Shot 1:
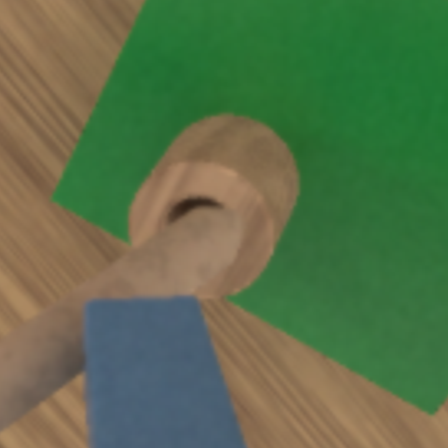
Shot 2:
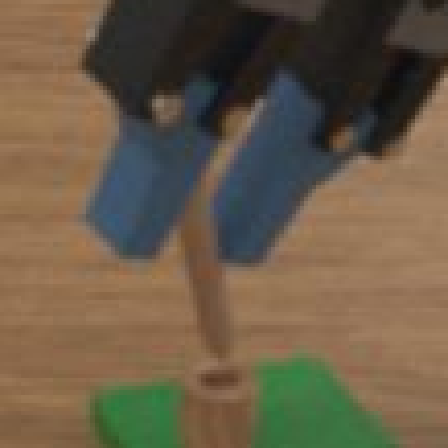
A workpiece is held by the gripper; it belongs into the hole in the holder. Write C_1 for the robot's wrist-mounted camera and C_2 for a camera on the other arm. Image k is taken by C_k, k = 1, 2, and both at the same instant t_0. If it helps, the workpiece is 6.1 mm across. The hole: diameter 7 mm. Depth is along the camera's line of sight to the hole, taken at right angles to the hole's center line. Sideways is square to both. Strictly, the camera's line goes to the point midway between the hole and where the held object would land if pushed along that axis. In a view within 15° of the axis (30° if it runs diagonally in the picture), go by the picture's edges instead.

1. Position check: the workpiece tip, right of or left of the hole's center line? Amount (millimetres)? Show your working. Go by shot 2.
Tip at [223, 354], hole at [219, 377]
Gap along the axis ≈ 2.3 mm
Pushed straight in, it lands at [223, 365]
Its miss has a component of 3.1 px right
Scale that way ≈ 5.53 px/mm
Offset = 3.1 / 5.53 = 0.6 mm
So: Right, 0.6 mm

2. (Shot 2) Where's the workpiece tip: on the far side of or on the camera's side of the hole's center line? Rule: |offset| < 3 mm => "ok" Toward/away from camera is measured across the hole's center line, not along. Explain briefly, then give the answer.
Shot 2: tip at [223, 354], hole at [219, 377]
Shot 1: tip at [232, 222], hole at [198, 233]
Let g be the gap along the axis, d the offset away from shot 2's camera, and s the offset to the right in shot 2
s ≈ 0.6 mm
In shot 2 it looks 4.1 mm out along the axis: 0.88 g + 0.47 d = 4.1
In shot 1 it looks -2.5 mm out along the axis: 0.45 g - 0.83 d + 0.34 s = -2.5
Solving: g = 2.3 mm, d = 4.5 mm
So: Far side

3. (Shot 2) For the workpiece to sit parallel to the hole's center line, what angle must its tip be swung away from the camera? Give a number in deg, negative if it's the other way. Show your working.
If it were straight, the workpiece would be seen about 63° from end-on
It's seen about 44° from end-on
Its rear end leans 63 - 44 = 19° towards the camera, so its tip points away from the camera
So: -19

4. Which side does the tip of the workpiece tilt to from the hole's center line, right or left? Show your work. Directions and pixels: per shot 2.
Tip at [223, 354]
30 mm back along its center line: [196, 229]
If it were straight, that would be at [231, 192]
The difference has a component of 33.3 px left
At about 5.99 px/mm, that's 33.3 / 5.99 = 5.6 mm
Its rear end leans asin(5.6 / 30) = 11° that way, so its tip points right
So: Right

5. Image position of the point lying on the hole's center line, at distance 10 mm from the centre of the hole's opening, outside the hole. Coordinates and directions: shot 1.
[172, 277]

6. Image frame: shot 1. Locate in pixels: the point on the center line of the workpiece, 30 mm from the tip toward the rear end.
[20, 370]

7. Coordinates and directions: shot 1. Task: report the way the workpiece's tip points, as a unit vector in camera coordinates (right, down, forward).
[0.67, -0.48, 0.56]

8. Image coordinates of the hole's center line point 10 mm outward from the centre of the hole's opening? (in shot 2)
[221, 326]

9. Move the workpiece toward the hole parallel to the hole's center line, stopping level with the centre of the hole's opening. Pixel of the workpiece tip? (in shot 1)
[237, 212]

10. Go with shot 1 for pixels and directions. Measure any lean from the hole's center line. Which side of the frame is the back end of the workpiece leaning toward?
Left
